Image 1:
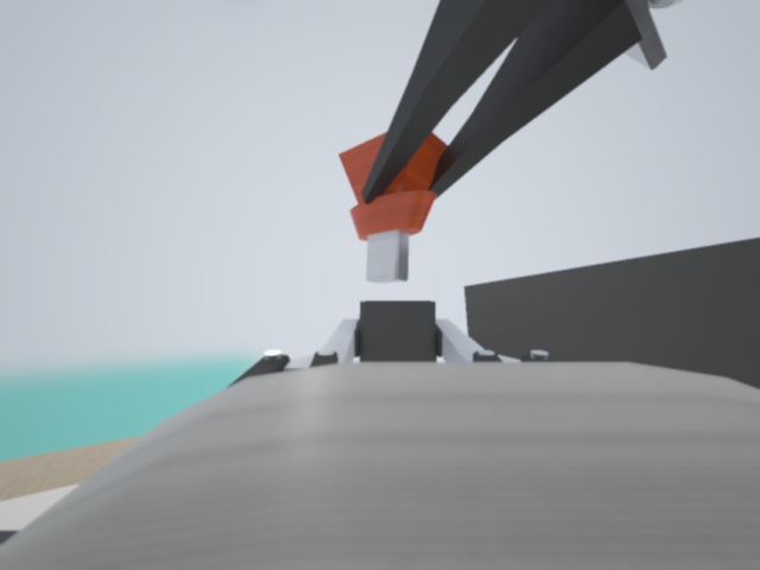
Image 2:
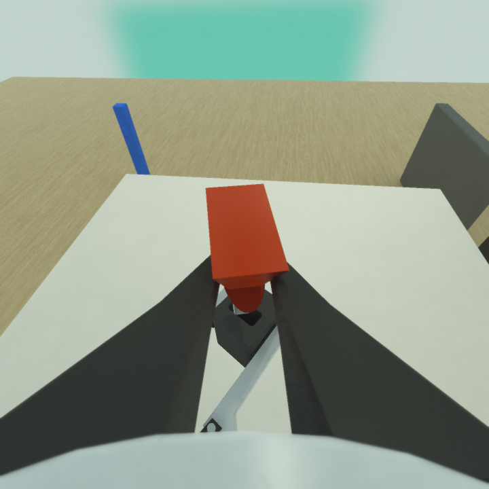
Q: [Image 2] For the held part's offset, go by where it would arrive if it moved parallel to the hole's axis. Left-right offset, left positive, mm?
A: 2.6 mm

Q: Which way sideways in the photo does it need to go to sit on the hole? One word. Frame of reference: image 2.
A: right

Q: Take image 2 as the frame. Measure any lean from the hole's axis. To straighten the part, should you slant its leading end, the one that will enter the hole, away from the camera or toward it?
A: toward

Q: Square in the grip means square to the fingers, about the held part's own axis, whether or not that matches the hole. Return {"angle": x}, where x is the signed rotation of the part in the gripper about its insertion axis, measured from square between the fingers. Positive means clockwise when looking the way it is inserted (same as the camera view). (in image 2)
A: {"angle": -9}

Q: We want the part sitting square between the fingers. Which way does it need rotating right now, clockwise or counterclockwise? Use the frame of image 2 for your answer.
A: It needs rotating clockwise, by 9°.

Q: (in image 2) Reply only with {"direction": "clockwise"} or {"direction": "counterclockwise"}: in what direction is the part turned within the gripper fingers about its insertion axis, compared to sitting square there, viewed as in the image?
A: {"direction": "counterclockwise"}

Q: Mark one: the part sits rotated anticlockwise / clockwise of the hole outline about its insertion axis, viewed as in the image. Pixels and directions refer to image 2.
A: clockwise

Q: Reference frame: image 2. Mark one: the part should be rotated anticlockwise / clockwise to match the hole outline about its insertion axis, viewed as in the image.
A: anticlockwise

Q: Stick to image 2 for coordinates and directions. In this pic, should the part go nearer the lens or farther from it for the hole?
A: Nearer

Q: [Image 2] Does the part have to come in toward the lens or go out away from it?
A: in

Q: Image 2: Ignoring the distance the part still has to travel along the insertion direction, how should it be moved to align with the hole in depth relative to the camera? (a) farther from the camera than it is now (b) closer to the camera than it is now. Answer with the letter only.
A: b
